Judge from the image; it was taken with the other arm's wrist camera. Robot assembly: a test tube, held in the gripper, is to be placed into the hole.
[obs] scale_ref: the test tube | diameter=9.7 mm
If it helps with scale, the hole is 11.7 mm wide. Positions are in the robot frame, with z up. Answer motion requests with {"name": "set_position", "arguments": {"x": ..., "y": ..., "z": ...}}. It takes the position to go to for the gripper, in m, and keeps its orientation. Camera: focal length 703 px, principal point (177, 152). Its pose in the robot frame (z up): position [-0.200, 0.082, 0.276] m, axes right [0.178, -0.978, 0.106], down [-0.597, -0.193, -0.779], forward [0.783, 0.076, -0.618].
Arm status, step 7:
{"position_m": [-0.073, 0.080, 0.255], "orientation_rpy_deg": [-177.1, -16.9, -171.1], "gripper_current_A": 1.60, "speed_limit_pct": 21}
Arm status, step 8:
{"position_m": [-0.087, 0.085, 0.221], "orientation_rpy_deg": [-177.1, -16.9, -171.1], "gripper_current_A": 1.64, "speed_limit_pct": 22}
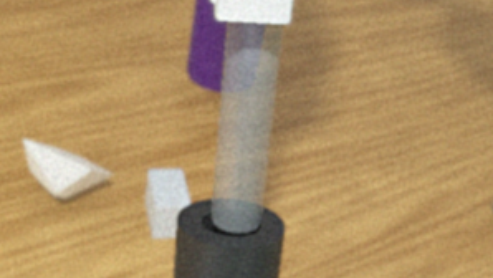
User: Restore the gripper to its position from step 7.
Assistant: {"name": "set_position", "arguments": {"x": -0.073, "y": 0.080, "z": 0.255}}
